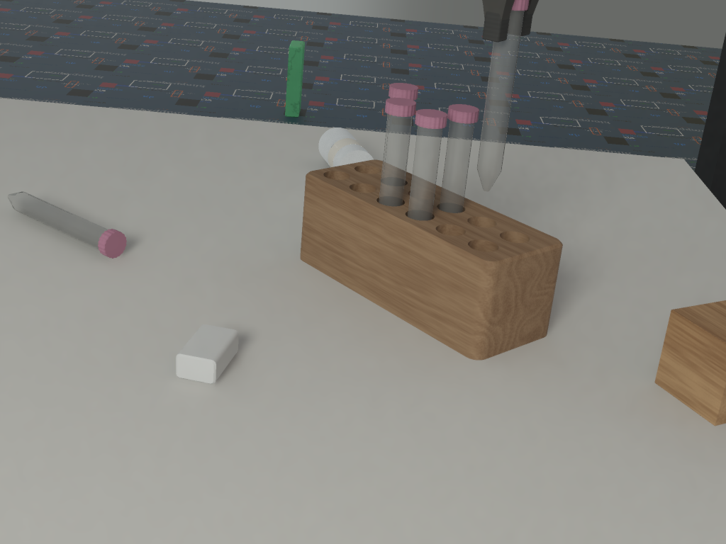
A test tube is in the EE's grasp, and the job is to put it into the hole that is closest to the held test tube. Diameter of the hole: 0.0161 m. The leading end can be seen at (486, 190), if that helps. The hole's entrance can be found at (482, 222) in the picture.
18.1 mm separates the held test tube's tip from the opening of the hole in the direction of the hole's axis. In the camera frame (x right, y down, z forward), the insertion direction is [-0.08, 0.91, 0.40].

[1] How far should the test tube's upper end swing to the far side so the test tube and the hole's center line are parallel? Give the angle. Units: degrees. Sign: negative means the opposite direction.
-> 0
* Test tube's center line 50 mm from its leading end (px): (498, 100)
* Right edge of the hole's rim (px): (496, 224)
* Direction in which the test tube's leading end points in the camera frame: [-0.08, 0.91, 0.40]
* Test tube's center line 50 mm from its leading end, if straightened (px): (499, 100)
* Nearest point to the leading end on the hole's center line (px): (486, 190)
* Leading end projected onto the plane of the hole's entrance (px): (481, 221)
